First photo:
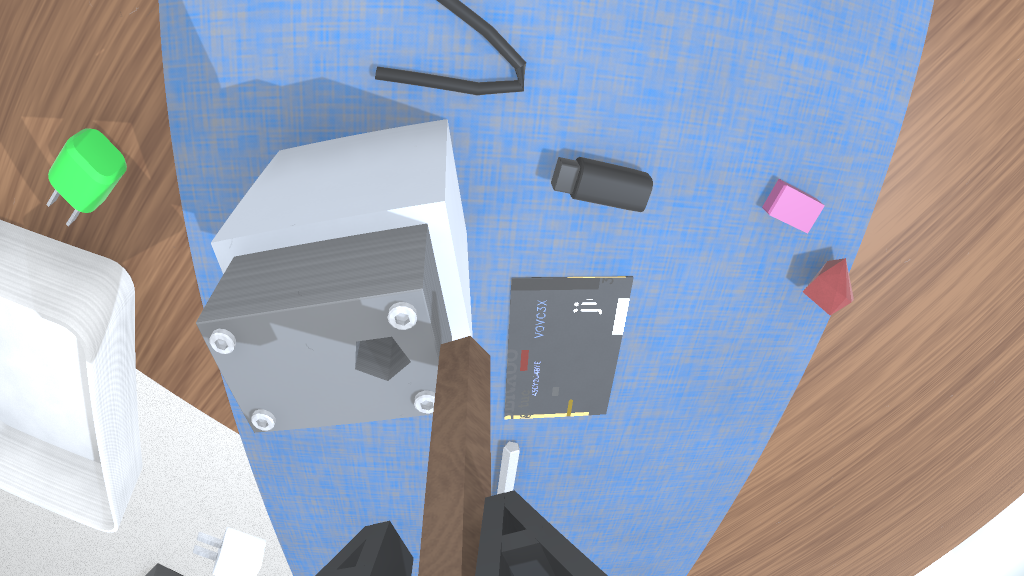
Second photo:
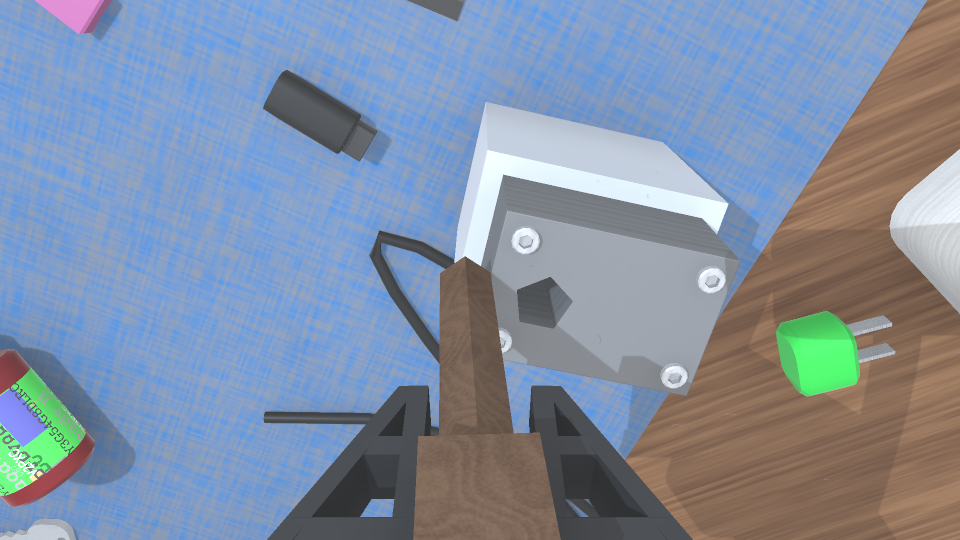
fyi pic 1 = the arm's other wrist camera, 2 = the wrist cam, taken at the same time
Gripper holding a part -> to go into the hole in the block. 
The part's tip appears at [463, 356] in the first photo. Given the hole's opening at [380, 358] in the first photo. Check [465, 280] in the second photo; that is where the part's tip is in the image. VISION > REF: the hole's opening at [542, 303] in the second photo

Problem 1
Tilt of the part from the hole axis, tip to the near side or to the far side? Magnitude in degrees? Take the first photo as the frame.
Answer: far side, 1 deg

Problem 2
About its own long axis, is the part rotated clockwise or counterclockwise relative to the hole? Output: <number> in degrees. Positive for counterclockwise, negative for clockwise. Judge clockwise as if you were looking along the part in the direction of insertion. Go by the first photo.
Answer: +13

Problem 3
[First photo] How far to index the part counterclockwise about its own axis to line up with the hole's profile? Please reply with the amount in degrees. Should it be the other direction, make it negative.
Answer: -13

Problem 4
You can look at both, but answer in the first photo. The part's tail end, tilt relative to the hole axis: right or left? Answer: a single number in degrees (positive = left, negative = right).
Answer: +4
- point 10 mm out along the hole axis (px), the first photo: [376, 388]
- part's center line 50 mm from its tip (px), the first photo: [454, 546]
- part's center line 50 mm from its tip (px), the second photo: [474, 413]
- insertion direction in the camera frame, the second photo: [0.00, -0.39, 0.92]
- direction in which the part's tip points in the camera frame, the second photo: [-0.05, -0.43, 0.90]
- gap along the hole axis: 0.5 mm
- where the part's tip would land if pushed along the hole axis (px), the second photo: [465, 279]
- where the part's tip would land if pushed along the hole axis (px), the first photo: [463, 354]
